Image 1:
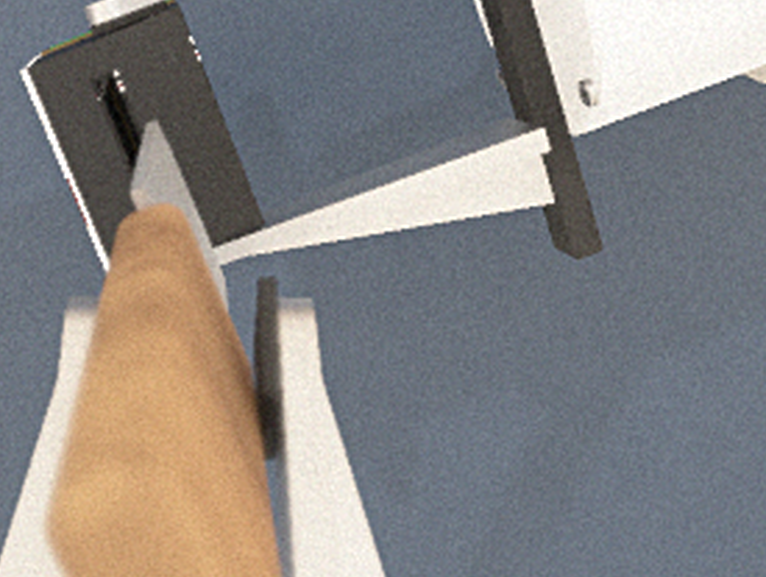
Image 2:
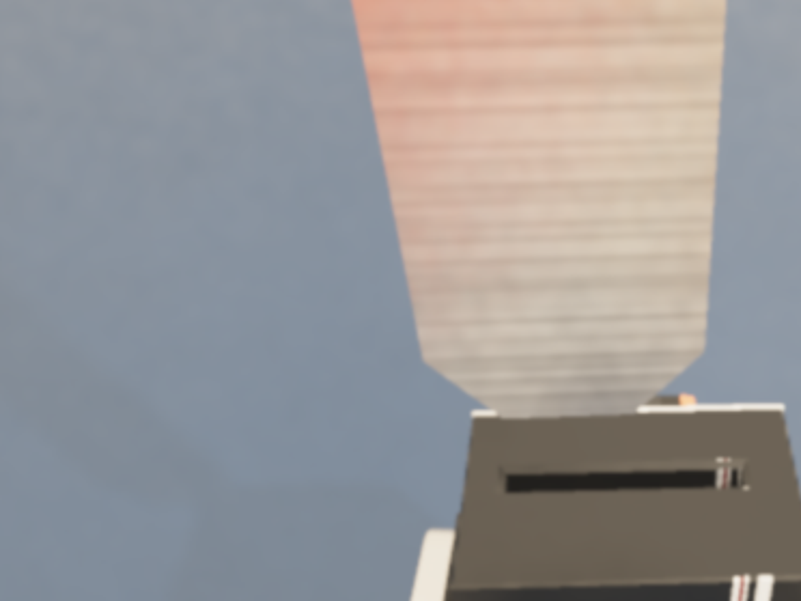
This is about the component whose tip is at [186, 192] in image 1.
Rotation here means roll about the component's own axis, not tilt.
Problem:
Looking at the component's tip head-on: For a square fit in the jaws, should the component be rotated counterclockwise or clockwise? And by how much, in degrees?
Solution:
counterclockwise, 23 degrees

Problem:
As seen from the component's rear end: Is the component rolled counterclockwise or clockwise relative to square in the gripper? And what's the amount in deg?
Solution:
counterclockwise, 23 degrees

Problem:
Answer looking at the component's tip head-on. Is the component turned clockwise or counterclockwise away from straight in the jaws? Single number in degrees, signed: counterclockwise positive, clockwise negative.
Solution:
-23

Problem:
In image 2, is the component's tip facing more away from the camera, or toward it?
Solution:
away

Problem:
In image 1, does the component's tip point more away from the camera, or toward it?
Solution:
away
